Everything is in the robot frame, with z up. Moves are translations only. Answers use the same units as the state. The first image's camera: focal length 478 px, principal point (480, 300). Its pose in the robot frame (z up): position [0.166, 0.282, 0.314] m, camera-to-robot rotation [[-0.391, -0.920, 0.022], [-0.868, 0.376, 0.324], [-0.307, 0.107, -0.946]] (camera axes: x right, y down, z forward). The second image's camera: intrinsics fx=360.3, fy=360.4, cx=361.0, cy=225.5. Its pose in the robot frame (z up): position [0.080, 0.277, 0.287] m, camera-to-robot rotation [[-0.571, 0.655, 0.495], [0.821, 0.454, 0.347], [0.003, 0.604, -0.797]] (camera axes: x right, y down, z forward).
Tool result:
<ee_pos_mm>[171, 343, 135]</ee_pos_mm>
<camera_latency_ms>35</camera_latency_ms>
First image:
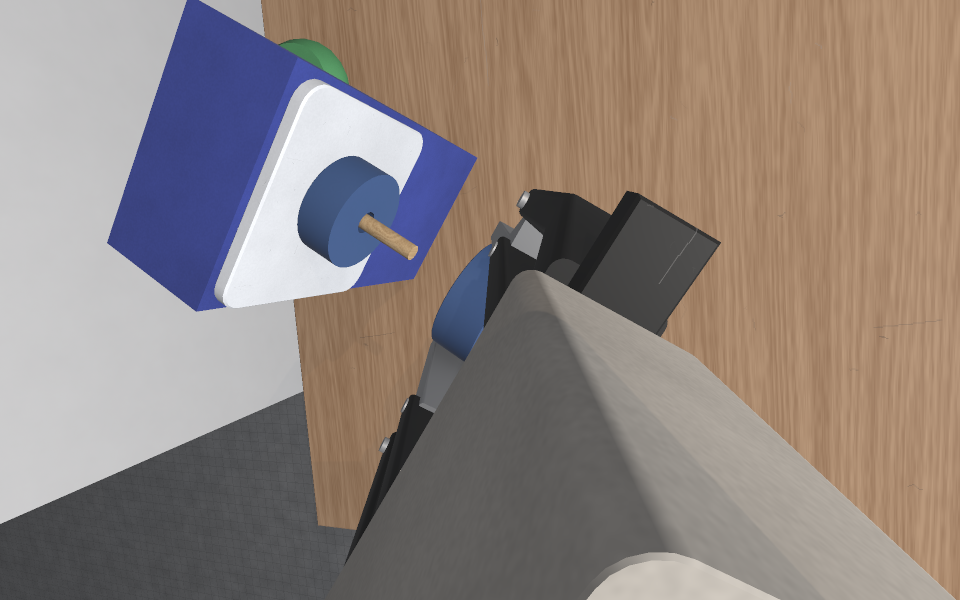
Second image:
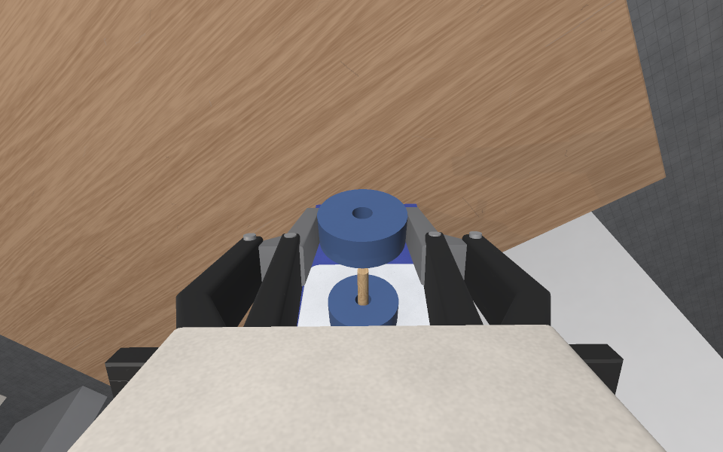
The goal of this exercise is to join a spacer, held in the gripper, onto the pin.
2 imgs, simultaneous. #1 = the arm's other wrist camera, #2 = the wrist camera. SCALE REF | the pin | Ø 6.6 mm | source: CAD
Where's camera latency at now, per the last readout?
35 ms
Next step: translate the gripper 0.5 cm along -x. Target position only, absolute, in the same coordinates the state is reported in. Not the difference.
[166, 343, 135]
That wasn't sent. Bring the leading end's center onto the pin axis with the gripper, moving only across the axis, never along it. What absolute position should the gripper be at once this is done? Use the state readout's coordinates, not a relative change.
[171, 343, 128]
